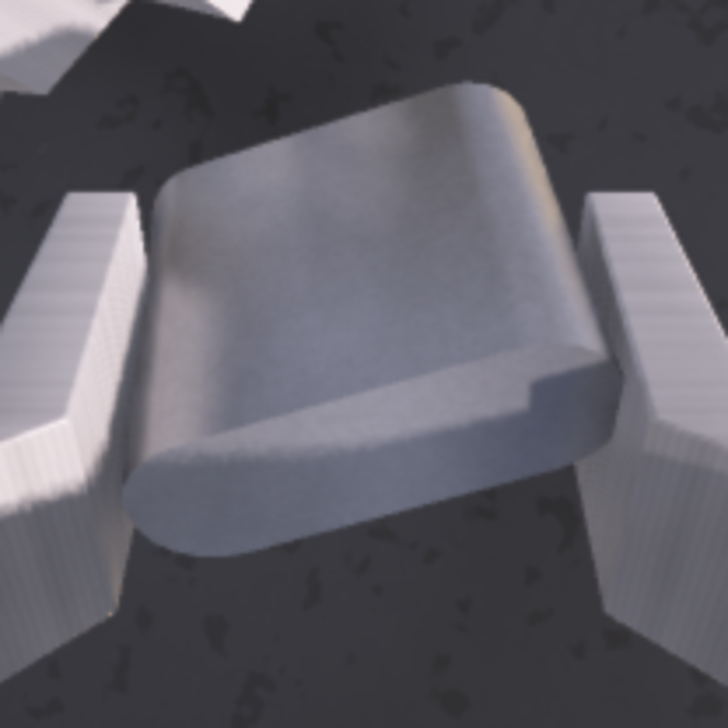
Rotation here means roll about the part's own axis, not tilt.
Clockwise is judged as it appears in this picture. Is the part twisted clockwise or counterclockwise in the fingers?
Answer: counterclockwise
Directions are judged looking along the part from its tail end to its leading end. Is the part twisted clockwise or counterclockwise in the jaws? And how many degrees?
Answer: counterclockwise, 17.9°
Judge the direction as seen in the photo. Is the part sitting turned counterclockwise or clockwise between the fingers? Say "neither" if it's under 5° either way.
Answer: counterclockwise
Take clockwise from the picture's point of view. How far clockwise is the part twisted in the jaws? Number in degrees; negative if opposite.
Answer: -17.9
